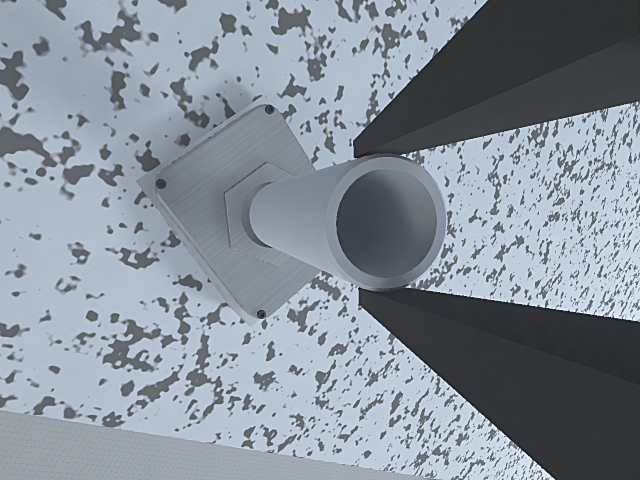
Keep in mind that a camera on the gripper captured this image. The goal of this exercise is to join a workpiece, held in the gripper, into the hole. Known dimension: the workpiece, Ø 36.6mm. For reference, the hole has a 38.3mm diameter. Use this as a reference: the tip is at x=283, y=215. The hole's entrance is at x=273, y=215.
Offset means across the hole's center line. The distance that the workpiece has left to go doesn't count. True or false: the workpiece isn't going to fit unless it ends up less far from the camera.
False
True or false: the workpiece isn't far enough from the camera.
True
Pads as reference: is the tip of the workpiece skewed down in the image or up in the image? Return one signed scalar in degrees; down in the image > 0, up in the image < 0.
-3
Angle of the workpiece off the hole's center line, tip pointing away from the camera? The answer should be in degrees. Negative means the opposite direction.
11
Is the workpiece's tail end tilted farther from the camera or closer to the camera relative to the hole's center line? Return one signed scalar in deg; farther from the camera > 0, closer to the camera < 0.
-11
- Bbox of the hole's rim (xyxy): [241, 181, 302, 247]
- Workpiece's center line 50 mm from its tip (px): x=306, y=217
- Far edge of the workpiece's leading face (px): x=315, y=218
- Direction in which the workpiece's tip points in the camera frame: [-0.29, -0.07, 0.96]
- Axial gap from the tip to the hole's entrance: 18.1 mm
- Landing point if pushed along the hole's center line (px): x=271, y=213
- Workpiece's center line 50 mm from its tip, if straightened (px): x=326, y=219
